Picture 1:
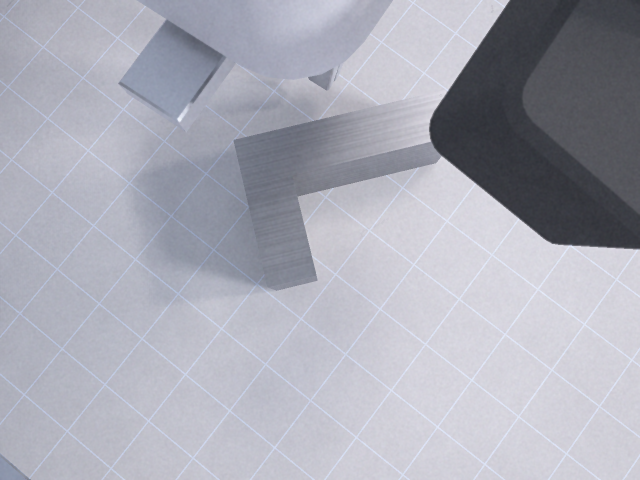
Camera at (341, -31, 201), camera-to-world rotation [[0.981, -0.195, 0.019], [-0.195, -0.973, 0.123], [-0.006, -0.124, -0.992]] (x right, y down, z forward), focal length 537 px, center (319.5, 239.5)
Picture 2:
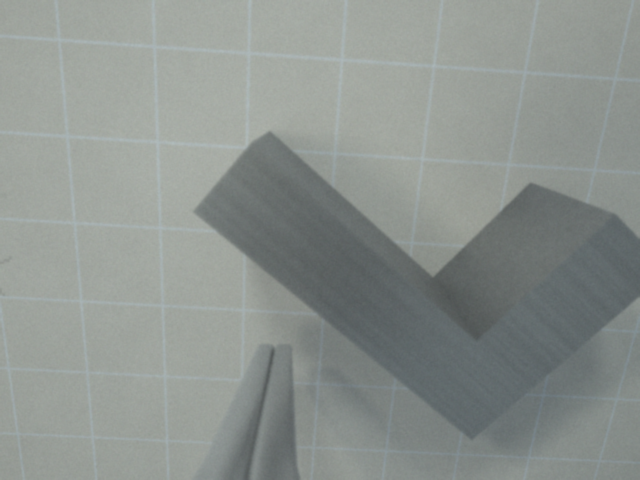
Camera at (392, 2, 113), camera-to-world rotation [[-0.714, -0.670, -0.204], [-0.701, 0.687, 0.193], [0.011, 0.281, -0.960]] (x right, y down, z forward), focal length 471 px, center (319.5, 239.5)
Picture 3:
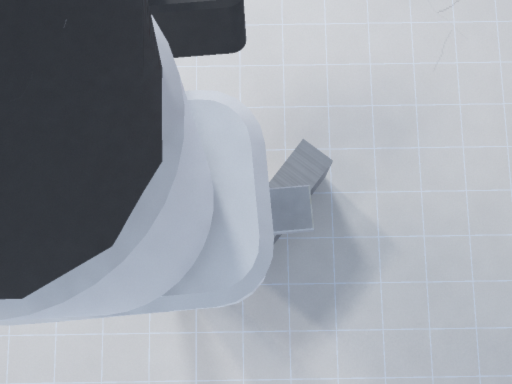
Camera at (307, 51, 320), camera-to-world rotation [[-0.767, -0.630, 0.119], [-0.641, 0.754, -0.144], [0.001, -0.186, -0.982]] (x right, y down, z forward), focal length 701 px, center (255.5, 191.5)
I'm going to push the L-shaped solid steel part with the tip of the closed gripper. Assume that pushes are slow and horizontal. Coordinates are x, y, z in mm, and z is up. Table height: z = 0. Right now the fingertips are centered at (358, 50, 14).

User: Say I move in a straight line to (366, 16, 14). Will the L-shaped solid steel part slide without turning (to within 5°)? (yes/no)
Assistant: no

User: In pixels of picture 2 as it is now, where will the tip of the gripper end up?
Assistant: (356, 235)

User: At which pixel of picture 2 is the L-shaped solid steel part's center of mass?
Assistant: (416, 274)
